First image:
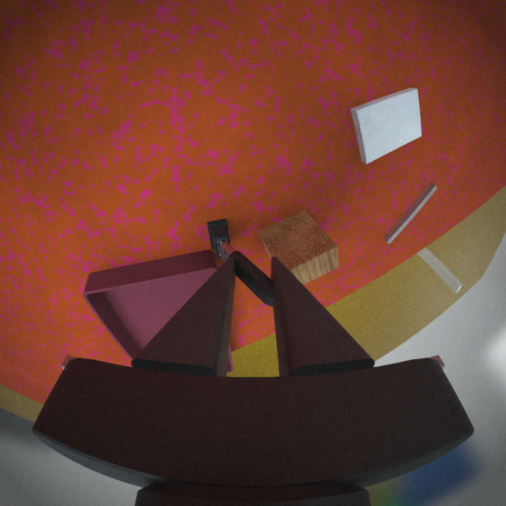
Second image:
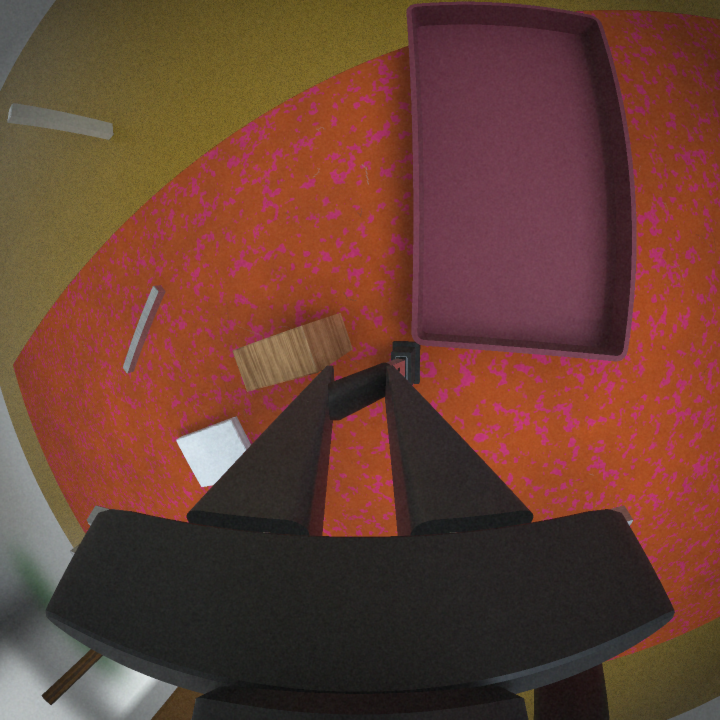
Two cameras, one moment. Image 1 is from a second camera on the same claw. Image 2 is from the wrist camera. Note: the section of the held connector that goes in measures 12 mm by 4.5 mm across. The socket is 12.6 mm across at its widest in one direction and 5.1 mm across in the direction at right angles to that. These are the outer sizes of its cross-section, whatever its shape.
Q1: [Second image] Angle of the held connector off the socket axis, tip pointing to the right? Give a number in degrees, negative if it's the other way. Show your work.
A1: Tip at [400, 371]
30 mm back along its center line: [360, 390]
If it were straight, that would be at [385, 394]
The difference has a component of 27.0 px to the left
At about 2.6 px/mm, that's 27.0 / 2.6 = 10.4 mm
Its back end leans asin(10.4 / 30) = 20° that way, so its tip points to the right
Final answer: 20
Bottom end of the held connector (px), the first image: [223, 249]
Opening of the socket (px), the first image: [223, 247]
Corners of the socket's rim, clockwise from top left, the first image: [217, 240], [226, 238], [228, 253], [220, 255]
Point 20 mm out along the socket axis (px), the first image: [230, 268]
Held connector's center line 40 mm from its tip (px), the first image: [264, 288]
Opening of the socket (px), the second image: [401, 370]
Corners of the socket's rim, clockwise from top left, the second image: [395, 356], [406, 357], [406, 383], [395, 383]
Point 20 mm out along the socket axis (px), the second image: [392, 383]
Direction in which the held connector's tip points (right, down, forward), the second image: [0.60, -0.20, 0.77]
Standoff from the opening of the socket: 2.7 mm
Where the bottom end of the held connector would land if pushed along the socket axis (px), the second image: [401, 370]
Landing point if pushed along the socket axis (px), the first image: [222, 247]
